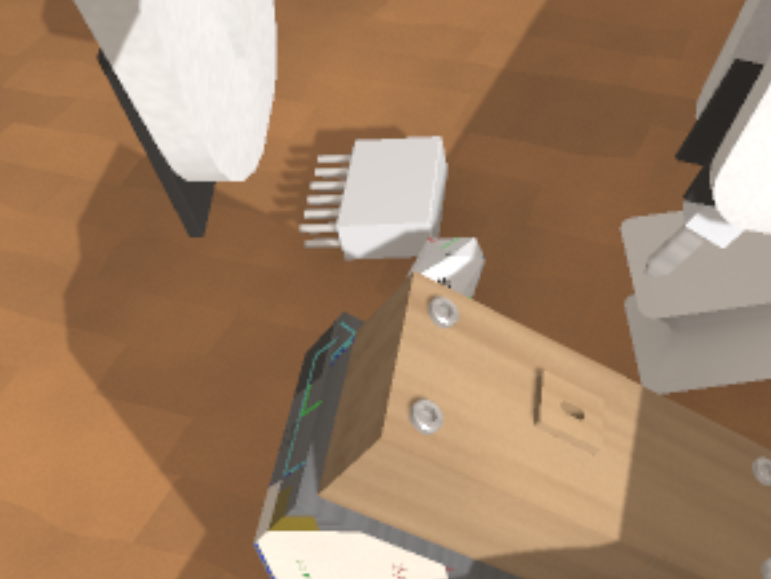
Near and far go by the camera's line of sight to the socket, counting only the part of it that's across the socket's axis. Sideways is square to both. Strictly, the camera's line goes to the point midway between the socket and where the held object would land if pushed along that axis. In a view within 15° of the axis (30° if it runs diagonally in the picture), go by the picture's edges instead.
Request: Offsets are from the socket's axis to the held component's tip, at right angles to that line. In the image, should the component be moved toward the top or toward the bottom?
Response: Bottom
